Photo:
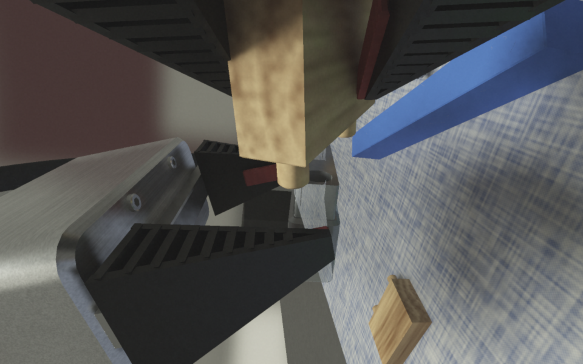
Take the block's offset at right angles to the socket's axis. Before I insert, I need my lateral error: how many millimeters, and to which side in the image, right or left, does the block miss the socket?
3 mm, right

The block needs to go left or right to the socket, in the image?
Left

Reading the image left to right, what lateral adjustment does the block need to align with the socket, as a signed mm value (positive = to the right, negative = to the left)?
-3 mm

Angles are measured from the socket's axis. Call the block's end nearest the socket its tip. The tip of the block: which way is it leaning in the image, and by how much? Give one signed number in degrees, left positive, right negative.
-5°

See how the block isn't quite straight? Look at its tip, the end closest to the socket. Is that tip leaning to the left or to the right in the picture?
Right

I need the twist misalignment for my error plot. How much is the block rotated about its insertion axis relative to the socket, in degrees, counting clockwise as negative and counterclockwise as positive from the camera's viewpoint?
-24°

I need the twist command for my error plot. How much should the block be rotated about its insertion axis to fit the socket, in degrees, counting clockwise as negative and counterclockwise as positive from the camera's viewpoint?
24°

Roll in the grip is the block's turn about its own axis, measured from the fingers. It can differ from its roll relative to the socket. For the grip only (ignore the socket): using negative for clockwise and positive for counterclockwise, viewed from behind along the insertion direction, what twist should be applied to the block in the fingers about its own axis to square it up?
23°

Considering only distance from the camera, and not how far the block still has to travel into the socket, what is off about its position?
It is too close to the camera

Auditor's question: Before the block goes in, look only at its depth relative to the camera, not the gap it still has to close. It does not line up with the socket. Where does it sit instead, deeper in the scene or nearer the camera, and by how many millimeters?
Nearer the camera, 10 mm

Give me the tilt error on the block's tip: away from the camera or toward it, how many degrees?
Away from the camera, 3°
